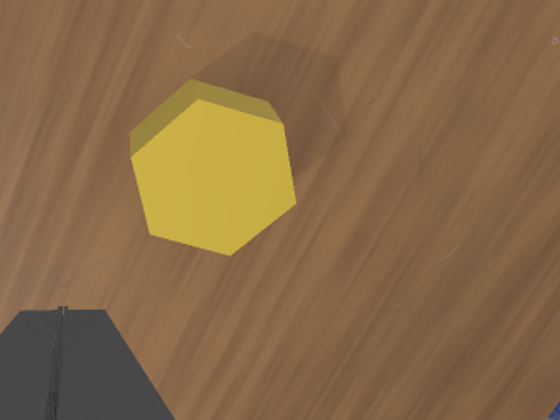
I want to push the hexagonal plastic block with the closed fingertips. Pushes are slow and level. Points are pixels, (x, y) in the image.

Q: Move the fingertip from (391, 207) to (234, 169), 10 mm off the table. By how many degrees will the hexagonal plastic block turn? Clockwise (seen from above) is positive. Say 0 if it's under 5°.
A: 0
